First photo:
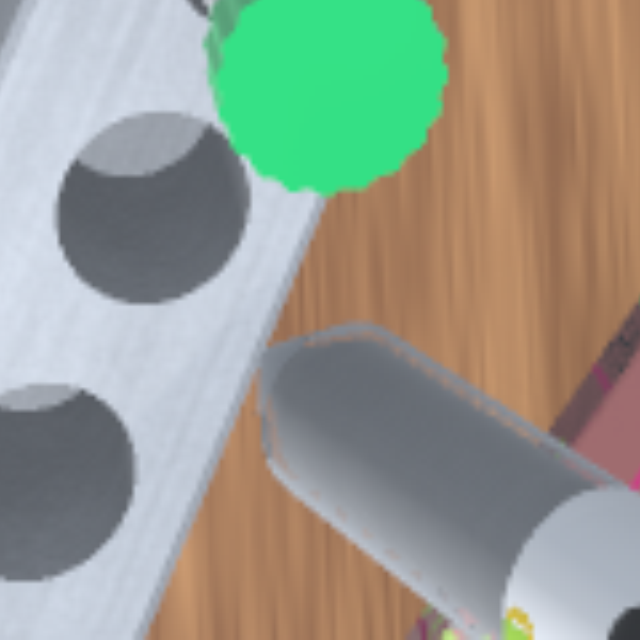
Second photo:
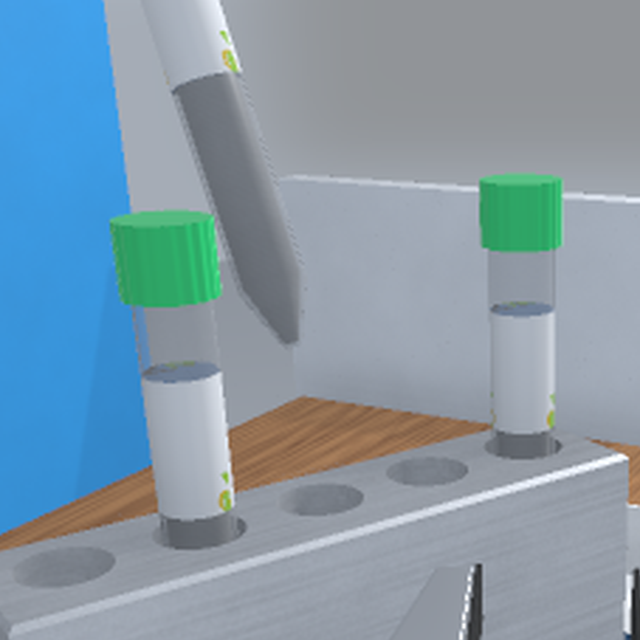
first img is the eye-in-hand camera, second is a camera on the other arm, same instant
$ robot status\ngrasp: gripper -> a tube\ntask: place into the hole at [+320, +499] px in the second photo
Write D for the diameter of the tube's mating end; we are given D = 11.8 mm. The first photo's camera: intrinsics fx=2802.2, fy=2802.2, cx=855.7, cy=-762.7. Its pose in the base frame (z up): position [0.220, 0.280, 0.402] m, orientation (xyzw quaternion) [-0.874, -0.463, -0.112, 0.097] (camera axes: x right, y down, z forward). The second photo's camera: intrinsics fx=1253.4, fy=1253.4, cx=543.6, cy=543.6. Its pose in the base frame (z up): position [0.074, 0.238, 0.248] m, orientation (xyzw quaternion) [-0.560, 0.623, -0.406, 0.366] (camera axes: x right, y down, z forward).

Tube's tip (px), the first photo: [276, 364]
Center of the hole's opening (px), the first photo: [154, 207]
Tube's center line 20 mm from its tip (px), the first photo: [403, 455]
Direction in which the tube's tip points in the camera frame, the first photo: [-0.59, 0.02, 0.81]
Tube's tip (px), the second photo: [293, 347]
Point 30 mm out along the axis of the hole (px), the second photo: [306, 327]
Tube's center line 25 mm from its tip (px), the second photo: [245, 201]
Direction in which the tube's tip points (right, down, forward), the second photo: [0.28, 0.94, 0.21]
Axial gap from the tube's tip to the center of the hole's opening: 24.6 mm
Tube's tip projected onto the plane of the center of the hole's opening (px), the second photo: [304, 482]
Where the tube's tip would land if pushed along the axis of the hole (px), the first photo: [249, 266]
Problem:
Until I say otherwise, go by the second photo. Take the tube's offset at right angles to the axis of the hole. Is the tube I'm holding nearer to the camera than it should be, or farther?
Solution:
It's farther than it should be.
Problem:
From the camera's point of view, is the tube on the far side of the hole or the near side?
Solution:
The far side
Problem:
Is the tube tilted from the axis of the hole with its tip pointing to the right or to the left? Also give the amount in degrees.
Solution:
13° right
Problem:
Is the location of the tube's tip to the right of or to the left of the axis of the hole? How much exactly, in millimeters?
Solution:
2.4 mm left
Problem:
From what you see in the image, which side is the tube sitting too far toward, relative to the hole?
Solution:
The left
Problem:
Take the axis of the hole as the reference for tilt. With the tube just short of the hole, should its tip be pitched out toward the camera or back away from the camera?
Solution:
Back away from the camera
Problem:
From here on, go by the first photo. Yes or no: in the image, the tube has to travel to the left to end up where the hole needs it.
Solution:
Yes
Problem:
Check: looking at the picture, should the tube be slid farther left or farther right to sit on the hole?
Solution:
Farther left
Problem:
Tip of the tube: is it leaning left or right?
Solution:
Left.
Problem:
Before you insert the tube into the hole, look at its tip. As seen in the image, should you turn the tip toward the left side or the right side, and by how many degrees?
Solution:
The right side, 18 degrees
